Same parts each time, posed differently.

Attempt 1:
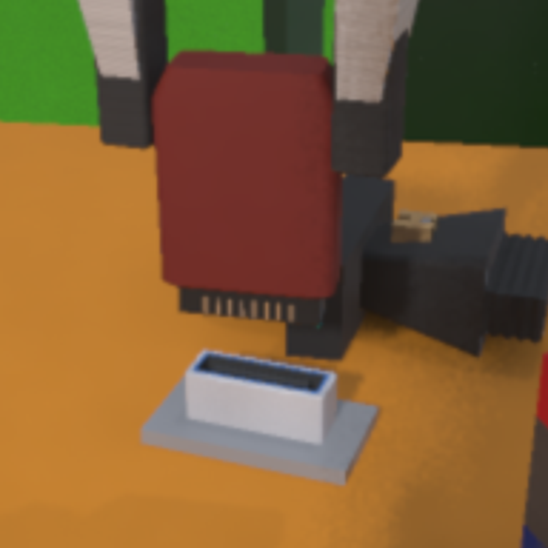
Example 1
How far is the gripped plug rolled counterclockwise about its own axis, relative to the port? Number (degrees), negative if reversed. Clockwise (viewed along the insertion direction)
9
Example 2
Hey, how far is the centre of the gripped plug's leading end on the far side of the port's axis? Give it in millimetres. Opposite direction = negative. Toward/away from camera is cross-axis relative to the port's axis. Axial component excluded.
-20

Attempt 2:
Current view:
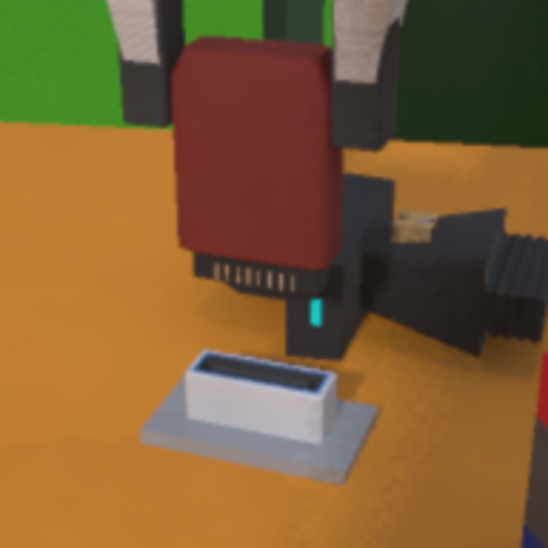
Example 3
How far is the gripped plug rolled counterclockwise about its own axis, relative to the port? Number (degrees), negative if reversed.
0
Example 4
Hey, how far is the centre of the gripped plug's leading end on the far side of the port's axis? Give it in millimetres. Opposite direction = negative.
0

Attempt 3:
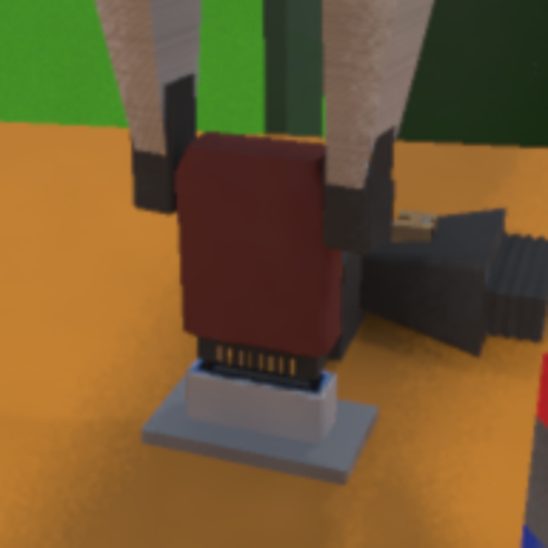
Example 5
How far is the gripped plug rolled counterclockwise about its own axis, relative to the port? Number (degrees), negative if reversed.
0
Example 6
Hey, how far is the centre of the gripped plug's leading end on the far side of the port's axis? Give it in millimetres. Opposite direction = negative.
0

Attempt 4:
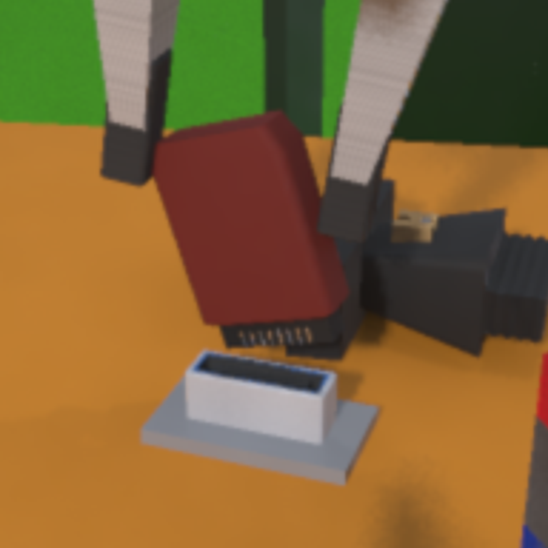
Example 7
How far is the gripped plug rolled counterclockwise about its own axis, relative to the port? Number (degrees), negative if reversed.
-6
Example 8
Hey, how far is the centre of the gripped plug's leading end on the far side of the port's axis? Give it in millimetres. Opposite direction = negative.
6

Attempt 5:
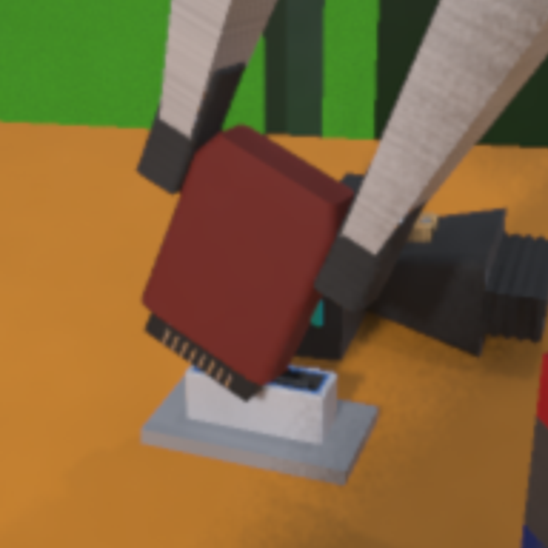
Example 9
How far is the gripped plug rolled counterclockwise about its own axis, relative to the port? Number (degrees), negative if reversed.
-10
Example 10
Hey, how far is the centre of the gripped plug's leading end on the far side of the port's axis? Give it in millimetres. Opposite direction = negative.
-6

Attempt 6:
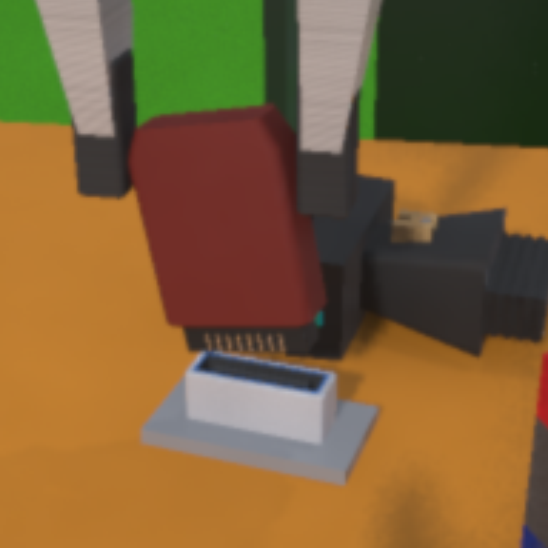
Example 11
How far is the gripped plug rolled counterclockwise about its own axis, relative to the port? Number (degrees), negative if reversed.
-1
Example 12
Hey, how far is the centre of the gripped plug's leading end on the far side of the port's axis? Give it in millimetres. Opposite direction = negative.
-6

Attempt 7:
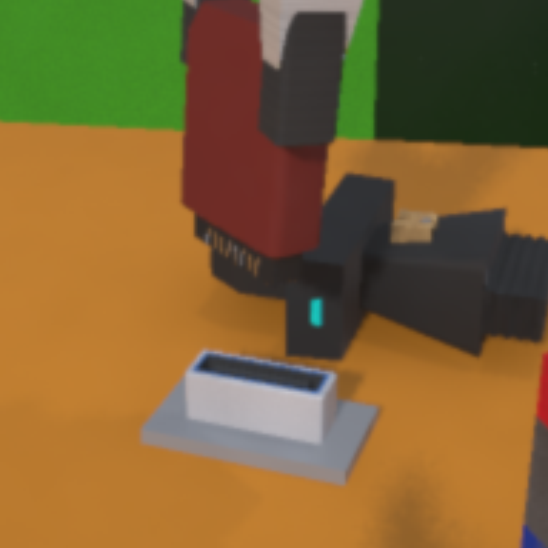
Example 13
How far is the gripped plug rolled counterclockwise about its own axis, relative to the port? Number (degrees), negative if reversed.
-32
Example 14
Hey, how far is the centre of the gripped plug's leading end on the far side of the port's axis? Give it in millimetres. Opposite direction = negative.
-4

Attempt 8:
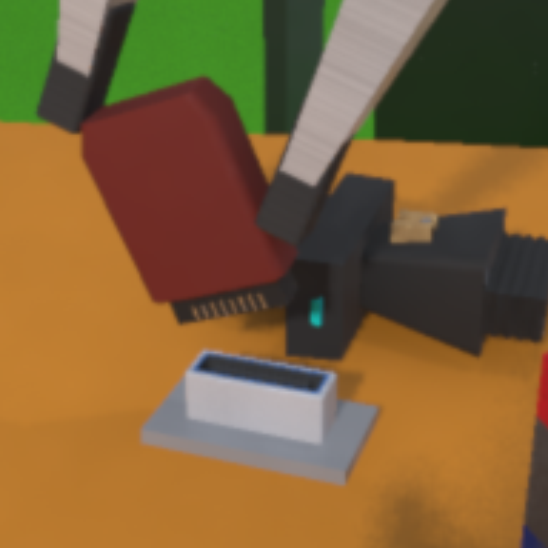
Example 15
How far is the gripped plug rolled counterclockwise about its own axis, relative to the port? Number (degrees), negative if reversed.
0
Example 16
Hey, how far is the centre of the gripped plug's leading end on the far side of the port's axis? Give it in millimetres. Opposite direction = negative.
4
